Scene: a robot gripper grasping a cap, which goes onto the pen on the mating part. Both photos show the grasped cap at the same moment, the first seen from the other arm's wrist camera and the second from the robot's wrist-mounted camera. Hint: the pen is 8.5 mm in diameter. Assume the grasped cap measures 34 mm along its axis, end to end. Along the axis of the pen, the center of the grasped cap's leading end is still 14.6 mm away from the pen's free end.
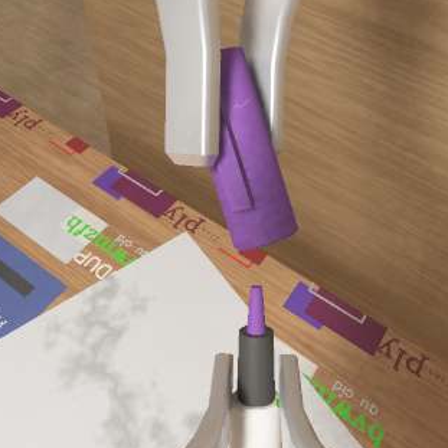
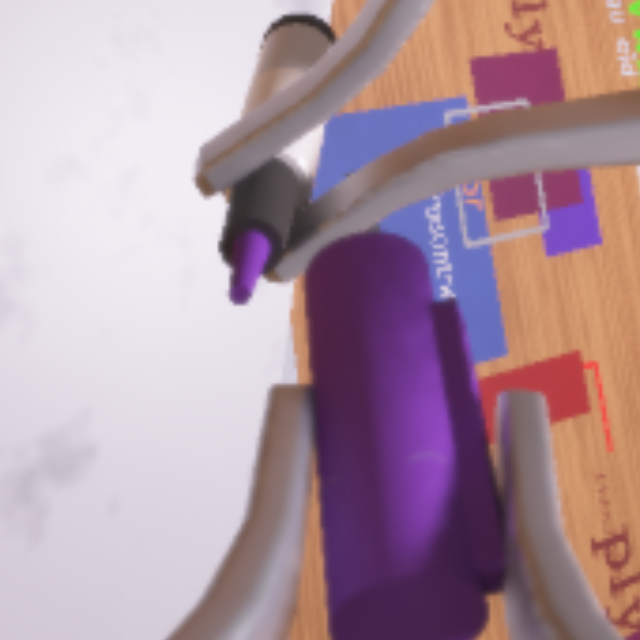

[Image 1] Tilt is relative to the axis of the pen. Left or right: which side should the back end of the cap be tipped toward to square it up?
Right
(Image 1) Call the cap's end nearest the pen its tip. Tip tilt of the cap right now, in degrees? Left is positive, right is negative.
-18°
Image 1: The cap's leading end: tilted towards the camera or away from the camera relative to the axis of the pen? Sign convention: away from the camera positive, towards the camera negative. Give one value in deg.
-2
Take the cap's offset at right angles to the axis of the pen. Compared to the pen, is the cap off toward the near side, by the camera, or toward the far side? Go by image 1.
Toward the near side, 18.5 mm.
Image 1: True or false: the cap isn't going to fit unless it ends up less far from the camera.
False
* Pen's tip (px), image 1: (256, 286)
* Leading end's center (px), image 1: (266, 238)
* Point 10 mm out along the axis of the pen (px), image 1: (256, 241)
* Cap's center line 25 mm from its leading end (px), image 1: (226, 107)
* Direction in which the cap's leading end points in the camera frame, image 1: [0.29, 0.96, 0.00]
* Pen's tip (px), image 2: (239, 295)
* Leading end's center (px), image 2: (366, 275)
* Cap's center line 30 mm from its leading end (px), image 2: (402, 568)
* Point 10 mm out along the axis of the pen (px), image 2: (226, 349)
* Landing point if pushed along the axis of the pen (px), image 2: (372, 200)
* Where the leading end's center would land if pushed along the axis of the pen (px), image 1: (266, 318)
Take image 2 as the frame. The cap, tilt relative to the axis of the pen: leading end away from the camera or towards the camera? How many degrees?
Towards, 14°
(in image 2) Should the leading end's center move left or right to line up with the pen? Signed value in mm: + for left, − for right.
12.5
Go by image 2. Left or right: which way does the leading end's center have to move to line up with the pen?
Left
